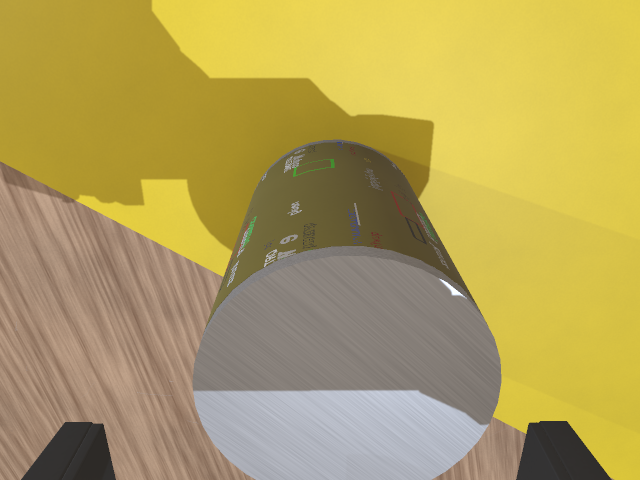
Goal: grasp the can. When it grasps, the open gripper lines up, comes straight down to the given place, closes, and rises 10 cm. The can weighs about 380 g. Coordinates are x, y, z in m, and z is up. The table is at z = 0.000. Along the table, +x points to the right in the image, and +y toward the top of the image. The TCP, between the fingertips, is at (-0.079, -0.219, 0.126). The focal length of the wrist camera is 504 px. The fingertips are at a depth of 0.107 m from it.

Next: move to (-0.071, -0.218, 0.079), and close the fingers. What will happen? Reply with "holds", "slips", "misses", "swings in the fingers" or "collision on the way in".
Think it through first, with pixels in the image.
Open fingertips: (198, 326) and (489, 326)
Their height above the table: 0.079 m
Way in: clear.
The fingers overlap it by 0.031 m from their tips.
Width at the pads: 0.073 m
Once gripped, the pads press on it head-on.
Weight: about 380 g
Center of mass: (338, 283), 0.002 m horizontally from the middle of where it's gripped
The pads can hold that.
Answer: holds

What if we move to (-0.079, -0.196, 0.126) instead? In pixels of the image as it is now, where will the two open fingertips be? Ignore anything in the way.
(92, 372) and (538, 371)

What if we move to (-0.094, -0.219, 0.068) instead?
(133, 311) and (406, 310)

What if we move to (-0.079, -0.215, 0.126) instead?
(109, 444) and (523, 442)

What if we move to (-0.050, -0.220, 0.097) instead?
(262, 371) and (587, 371)
